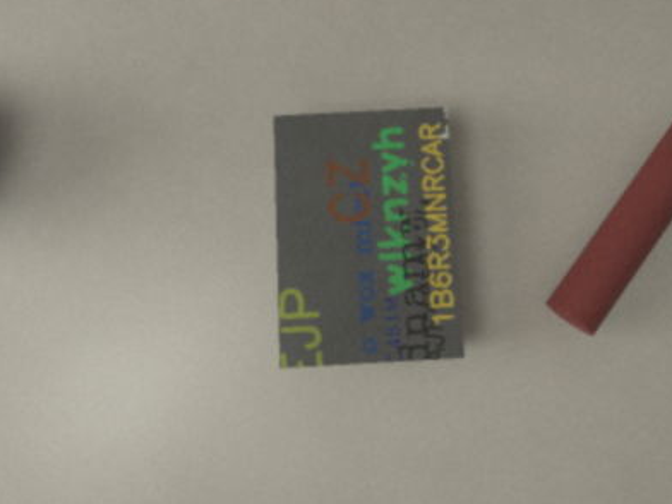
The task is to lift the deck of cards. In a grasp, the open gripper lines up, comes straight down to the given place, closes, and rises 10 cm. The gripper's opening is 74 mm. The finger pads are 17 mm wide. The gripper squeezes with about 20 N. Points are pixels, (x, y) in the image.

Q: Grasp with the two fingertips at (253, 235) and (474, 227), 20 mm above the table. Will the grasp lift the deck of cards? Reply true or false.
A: false
